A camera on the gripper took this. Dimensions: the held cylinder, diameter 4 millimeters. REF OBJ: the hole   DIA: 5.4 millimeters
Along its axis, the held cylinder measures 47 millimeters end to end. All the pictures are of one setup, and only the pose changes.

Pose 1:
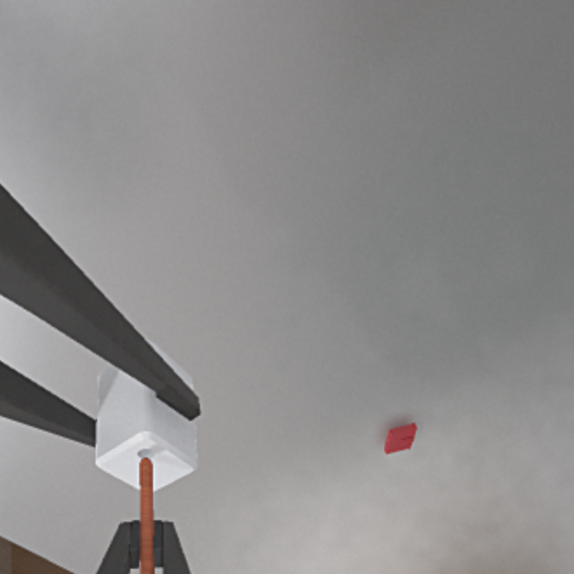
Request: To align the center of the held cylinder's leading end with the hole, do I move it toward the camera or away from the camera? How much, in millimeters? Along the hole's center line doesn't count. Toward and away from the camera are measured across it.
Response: 0.0 mm

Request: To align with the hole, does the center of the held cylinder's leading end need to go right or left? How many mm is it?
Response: 0.0 mm

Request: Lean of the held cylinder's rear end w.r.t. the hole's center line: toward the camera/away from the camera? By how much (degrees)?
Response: 0°
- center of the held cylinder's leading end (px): (146, 458)
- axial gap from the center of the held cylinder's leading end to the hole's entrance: 1.8 mm

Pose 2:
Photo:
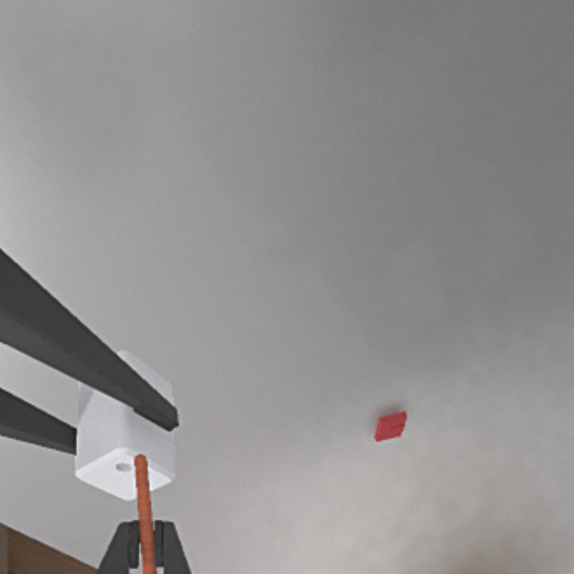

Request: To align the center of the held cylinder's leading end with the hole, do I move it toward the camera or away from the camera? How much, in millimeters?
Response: 9.7 mm away

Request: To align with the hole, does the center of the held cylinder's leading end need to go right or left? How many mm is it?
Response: 5.0 mm left

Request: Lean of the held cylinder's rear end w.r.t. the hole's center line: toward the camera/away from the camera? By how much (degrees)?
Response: 2° away
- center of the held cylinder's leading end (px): (140, 455)
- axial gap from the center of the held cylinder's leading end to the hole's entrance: 1.3 mm

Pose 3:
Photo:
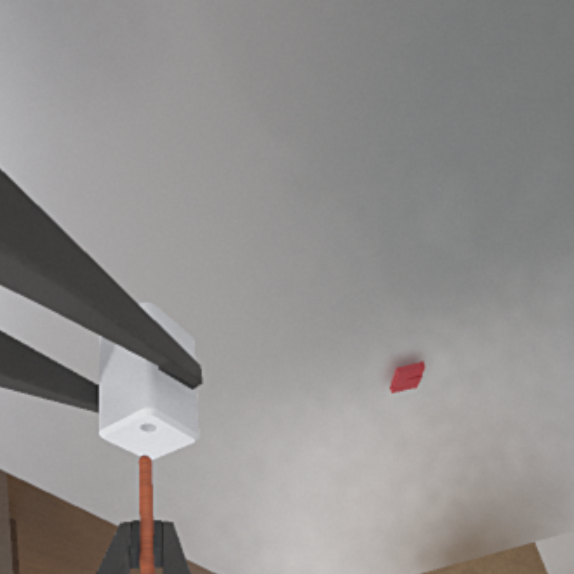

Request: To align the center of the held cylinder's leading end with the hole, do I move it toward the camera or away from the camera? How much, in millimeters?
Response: 3.1 mm away

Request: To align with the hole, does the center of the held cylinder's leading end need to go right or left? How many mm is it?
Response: 1.2 mm right

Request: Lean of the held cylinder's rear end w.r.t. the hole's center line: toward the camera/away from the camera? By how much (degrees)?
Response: 5° toward
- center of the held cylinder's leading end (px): (145, 455)
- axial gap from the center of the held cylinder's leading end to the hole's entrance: 11.4 mm

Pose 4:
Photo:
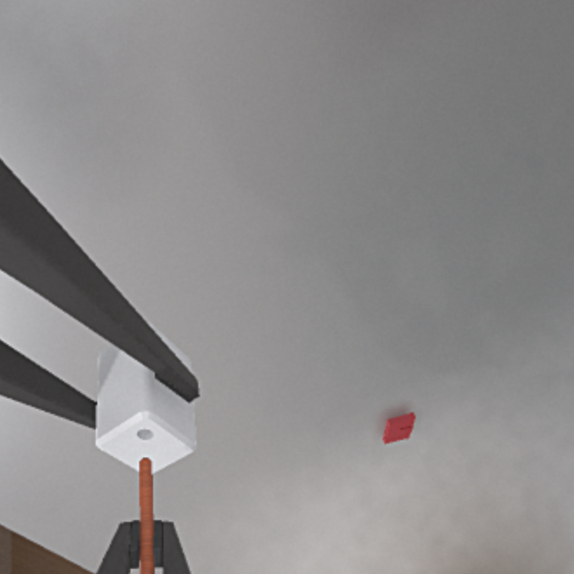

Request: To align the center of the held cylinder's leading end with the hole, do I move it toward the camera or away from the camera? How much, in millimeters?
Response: 0.2 mm toward

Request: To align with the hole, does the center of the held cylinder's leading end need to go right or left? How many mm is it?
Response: 0.0 mm

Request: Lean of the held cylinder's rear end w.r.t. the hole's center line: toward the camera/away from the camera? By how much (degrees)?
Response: 0°
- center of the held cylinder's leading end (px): (145, 458)
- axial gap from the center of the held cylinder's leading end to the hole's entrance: 9.0 mm

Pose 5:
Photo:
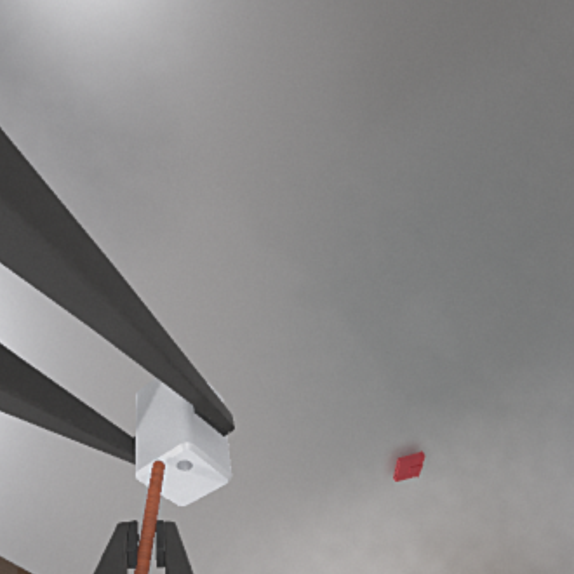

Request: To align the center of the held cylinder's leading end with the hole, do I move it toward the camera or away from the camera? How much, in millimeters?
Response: 4.2 mm away

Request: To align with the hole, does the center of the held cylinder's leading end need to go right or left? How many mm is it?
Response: 8.0 mm right

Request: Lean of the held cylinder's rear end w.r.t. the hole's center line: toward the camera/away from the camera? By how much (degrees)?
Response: 2° away
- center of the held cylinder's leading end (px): (159, 461)
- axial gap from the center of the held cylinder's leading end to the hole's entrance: 1.8 mm

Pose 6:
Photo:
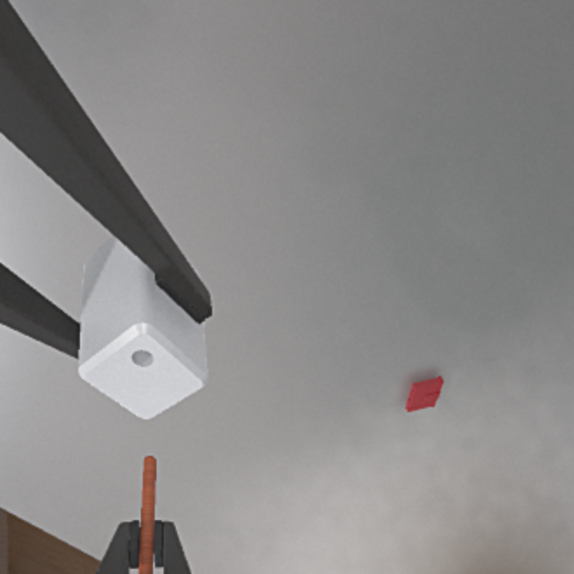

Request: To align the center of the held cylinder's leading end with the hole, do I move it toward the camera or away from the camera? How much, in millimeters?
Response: 34.4 mm toward

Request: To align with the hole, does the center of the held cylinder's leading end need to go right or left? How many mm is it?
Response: 1.6 mm left

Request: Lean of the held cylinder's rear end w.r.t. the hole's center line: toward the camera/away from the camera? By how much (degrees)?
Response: 2° away
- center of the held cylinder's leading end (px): (150, 456)
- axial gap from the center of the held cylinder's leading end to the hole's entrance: 4.6 mm

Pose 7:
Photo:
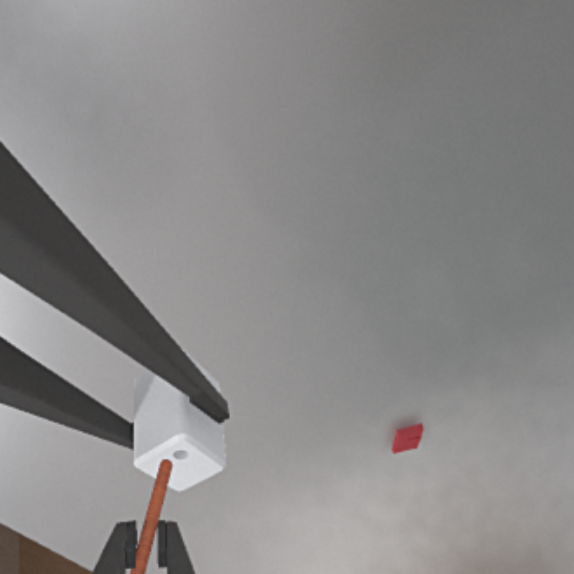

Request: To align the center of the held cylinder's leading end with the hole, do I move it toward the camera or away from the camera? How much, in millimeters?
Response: 9.9 mm away

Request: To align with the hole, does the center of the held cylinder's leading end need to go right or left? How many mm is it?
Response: 4.3 mm right
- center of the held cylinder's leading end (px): (167, 460)
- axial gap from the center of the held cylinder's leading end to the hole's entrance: 9.5 mm

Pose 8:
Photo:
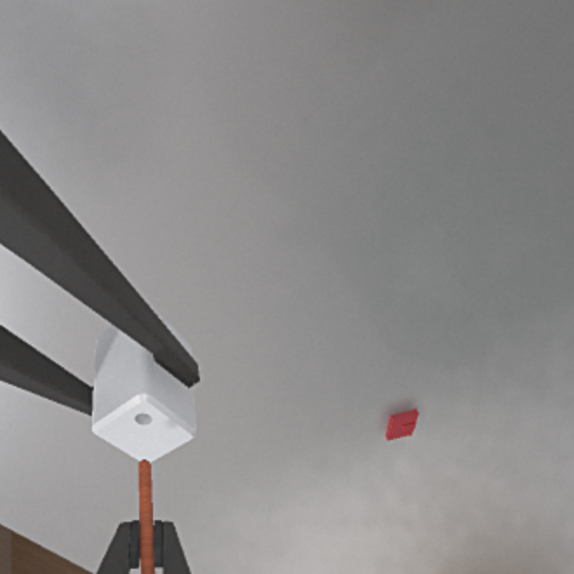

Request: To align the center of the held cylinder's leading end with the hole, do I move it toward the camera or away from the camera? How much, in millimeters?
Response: 8.3 mm toward

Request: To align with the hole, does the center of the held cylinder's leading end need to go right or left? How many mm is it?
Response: 0.2 mm left

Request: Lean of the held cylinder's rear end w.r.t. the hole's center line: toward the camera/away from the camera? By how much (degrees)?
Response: 3° toward
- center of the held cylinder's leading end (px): (144, 460)
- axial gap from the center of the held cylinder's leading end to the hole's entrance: 9.4 mm
